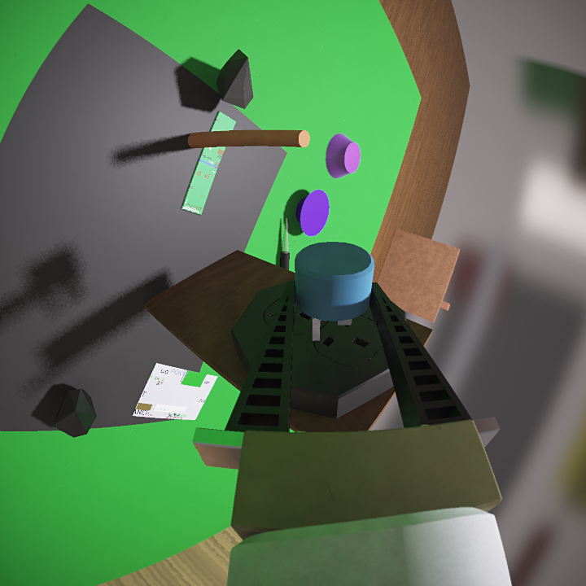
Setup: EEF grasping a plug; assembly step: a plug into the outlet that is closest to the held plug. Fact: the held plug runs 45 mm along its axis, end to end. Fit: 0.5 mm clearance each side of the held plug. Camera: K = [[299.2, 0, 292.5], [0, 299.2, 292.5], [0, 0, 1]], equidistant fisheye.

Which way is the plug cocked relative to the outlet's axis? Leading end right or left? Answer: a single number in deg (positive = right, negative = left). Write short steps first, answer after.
Leading end at (331, 323)
30 mm back along its center line: (333, 281)
If it were straight, that would be at (332, 281)
The difference has a component of 1.3 px right
At about 1.9 px/mm, that's 1.3 / 1.9 = 0.7 mm
Its back end leans asin(0.7 / 30) = 1° that way, so its leading end points left
=> -1

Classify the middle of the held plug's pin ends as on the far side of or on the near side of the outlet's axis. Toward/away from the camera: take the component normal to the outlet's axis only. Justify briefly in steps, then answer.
Leading end at (331, 323), outlet at (350, 337)
Gap along the axis ≈ 17.4 mm
Pushed straight in, it lands at (330, 344)
Its miss has a component of 8.1 px to the near side
Scale that way ≈ 1.12 px/mm
Offset = 8.1 / 1.12 = 7.2 mm
=> Near side

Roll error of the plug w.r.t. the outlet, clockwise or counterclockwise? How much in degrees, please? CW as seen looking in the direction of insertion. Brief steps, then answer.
Across its leading end, its midline runs from (311, 324) to (350, 323)
Matched to the outlet, that would run from (315, 315) to (347, 331)
So it's rolled about 39° counterclockwise
=> 39° counterclockwise

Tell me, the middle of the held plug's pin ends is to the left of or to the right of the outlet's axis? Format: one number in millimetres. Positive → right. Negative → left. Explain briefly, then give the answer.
Leading end at (331, 323), outlet at (350, 337)
Gap along the axis ≈ 17.4 mm
Pushed straight in, it lands at (330, 344)
Its miss has a component of 19.2 px left
Scale that way ≈ 1.58 px/mm
Offset = 19.2 / 1.58 = 12.2 mm
=> -12.2
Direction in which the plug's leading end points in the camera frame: [0.04, 0.80, 0.59]
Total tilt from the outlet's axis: 1°
